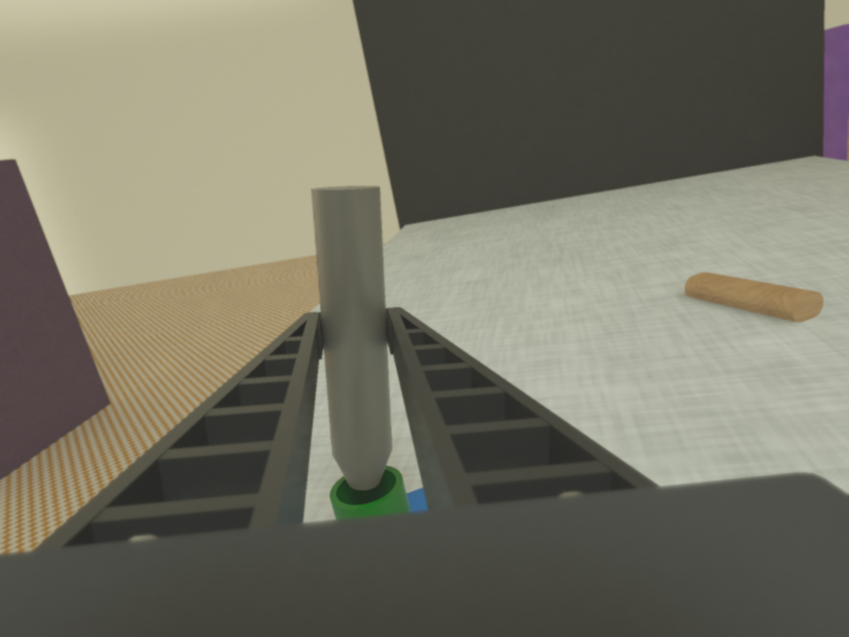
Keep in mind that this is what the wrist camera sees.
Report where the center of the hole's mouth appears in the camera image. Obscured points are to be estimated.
[366, 485]
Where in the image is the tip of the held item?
[364, 481]
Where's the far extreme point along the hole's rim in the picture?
[362, 470]
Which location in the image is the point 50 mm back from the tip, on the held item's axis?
[354, 321]
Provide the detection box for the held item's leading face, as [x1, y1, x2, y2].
[348, 473, 379, 490]
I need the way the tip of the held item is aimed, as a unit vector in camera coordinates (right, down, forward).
[0.03, 0.96, 0.27]
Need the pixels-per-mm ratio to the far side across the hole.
1.8
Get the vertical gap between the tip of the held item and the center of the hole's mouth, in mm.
2.7 mm
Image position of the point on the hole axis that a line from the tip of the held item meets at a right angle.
[364, 478]
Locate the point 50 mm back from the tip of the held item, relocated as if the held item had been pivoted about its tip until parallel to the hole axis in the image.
[324, 325]
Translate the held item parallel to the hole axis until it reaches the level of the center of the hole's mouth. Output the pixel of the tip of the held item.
[366, 489]
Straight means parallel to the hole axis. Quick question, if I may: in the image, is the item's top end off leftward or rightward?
It is off 10° rightward.
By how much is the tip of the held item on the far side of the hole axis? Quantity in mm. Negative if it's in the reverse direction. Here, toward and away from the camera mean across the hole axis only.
-1.8
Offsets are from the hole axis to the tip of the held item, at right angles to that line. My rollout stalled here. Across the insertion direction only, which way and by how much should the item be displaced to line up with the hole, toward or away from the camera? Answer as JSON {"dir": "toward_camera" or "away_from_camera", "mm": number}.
{"dir": "away_from_camera", "mm": 1.8}
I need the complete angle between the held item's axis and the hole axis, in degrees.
10°
